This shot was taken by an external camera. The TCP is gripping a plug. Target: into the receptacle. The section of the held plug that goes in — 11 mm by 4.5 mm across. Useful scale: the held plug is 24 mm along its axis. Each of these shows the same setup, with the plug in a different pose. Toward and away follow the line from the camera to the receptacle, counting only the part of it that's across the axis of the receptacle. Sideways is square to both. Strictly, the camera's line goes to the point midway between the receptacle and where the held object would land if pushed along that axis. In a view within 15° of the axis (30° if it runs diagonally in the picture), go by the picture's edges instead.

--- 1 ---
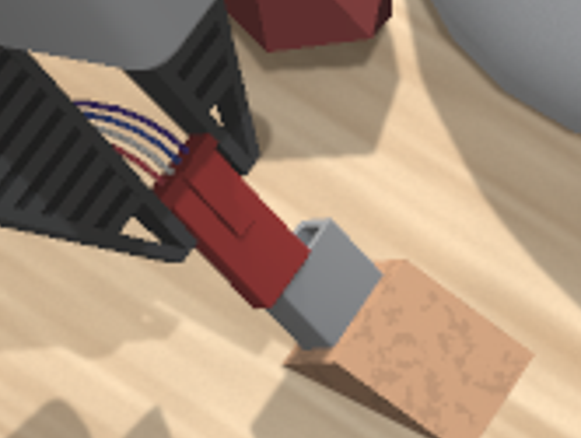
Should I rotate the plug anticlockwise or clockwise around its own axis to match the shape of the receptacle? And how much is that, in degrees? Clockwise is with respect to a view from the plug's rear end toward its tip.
Anticlockwise, 2.3°
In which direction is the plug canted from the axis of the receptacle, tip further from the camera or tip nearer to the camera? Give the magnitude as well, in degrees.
0.0°
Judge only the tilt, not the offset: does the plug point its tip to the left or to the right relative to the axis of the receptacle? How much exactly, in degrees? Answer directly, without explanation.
0.0°
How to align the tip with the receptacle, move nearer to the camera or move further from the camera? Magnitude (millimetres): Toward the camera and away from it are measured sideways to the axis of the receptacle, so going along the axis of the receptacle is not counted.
Further, 6 mm
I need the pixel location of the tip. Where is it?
(283, 281)
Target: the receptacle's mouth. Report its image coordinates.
(290, 256)
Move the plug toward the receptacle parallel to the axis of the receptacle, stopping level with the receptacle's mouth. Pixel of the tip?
(286, 284)

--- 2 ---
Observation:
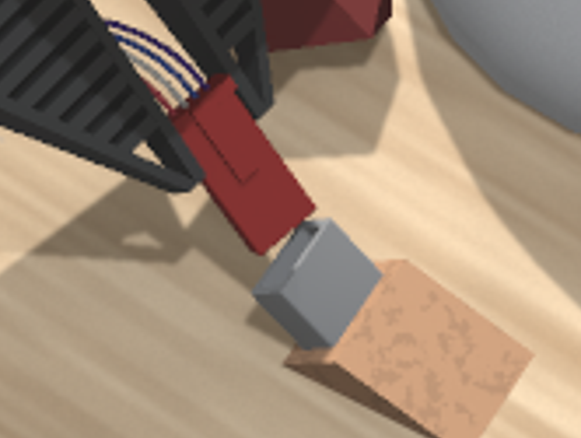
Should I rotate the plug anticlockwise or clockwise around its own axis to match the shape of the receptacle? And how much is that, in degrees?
Anticlockwise, 18.1°
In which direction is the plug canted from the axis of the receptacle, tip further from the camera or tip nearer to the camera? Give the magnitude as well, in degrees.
Nearer, 3.8°
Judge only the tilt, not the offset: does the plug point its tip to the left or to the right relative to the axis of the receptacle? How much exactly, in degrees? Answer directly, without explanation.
Left, 6.9°
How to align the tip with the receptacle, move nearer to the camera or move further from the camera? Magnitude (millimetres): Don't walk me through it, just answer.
Nearer, 3 mm
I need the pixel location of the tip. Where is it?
(284, 231)
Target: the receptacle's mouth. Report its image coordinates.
(290, 256)
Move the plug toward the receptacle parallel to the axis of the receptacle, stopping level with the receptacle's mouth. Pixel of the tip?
(293, 240)

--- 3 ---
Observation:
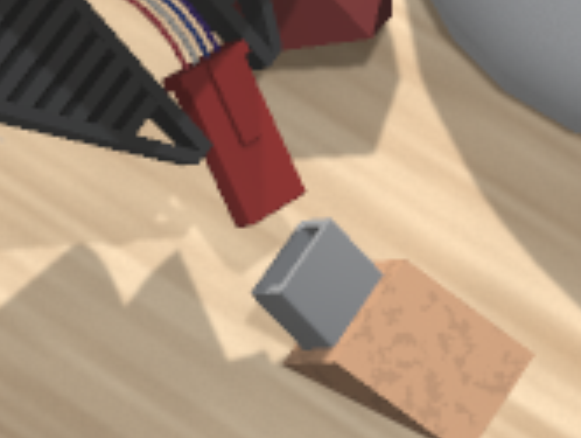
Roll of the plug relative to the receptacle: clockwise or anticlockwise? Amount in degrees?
Clockwise, 1.8°
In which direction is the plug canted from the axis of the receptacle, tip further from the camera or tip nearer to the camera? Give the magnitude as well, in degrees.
Nearer, 10.9°
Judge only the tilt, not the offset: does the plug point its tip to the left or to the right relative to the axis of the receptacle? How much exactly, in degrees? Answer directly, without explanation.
Left, 18.4°
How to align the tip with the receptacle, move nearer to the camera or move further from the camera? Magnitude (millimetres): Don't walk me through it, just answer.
Nearer, 4 mm
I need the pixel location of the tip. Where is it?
(271, 210)
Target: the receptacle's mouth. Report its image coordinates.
(290, 256)
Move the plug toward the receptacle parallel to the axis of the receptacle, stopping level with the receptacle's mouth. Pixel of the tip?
(295, 236)

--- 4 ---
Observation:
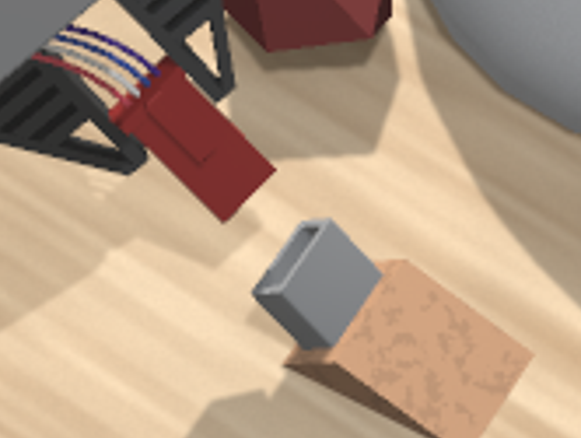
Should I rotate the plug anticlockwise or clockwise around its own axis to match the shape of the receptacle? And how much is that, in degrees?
Anticlockwise, 24.8°
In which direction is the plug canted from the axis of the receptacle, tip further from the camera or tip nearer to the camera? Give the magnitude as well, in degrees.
Further, 9.7°
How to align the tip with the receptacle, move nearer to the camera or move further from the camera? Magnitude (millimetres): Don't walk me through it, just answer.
Nearer, 5 mm
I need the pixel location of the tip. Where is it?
(245, 192)
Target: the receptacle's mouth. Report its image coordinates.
(290, 256)
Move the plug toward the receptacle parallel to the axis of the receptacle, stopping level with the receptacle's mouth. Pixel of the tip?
(288, 238)
